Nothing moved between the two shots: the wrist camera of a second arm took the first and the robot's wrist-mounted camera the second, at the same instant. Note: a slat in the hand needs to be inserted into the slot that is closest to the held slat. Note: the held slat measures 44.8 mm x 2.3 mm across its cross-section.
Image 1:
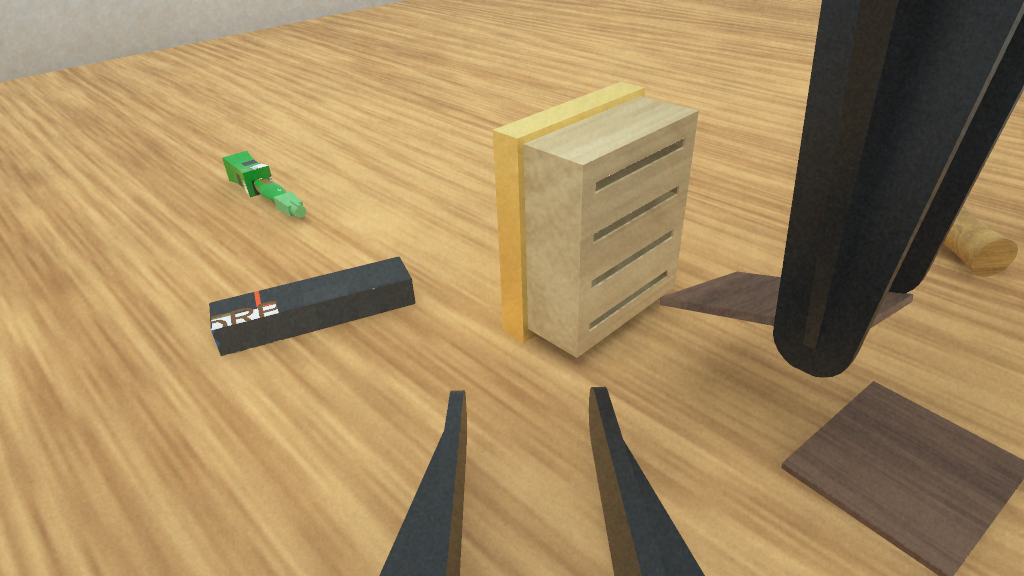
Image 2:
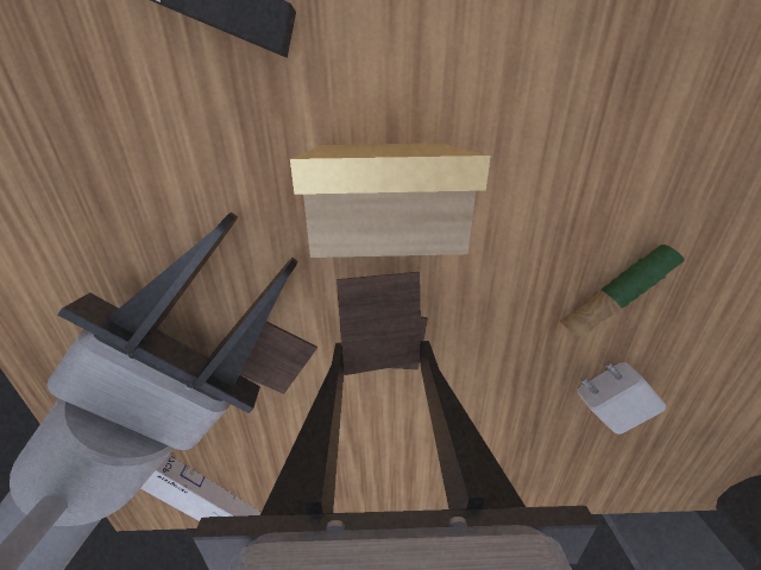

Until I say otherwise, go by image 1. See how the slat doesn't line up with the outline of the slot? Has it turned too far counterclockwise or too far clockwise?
clockwise
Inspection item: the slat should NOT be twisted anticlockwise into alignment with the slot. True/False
False
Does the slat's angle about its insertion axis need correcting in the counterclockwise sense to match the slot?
Yes.
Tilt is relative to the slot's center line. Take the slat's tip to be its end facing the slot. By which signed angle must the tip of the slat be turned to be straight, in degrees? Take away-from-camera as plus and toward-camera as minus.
-8°
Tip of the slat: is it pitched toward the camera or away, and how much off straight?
Away, 8°
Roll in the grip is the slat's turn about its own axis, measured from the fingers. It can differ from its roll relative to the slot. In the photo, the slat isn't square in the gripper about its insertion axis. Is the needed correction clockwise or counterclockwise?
Counterclockwise
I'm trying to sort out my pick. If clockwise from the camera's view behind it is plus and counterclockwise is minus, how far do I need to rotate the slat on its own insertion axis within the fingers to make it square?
-15°
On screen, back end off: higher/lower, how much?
Higher, 14°
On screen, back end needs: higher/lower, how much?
Lower, 14°
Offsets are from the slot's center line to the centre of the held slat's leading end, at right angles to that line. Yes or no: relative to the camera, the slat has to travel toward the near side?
No
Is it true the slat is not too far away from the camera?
Yes
